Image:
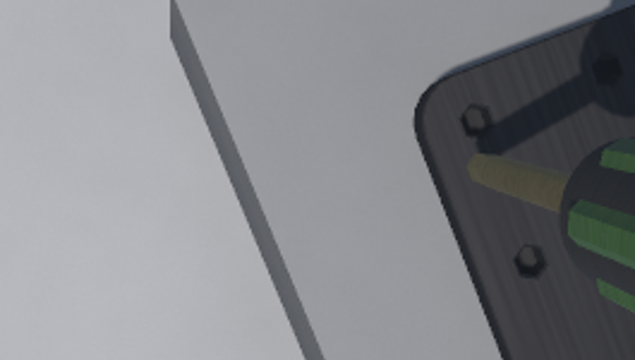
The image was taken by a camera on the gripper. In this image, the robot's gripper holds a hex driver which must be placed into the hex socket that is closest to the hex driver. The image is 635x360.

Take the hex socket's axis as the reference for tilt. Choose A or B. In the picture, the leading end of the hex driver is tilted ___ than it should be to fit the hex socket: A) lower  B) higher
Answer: B
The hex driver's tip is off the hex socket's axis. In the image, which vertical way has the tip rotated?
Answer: Up
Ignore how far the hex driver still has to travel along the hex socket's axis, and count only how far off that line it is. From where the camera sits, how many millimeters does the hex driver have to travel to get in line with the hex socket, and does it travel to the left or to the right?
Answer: 3.8 mm, to the right
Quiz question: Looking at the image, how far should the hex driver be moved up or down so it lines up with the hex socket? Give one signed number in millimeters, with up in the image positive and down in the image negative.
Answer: +9.6 mm
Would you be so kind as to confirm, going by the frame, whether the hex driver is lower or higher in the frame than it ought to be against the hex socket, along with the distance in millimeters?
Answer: Lower, 9.6 mm
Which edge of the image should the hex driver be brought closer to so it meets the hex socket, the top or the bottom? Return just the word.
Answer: top
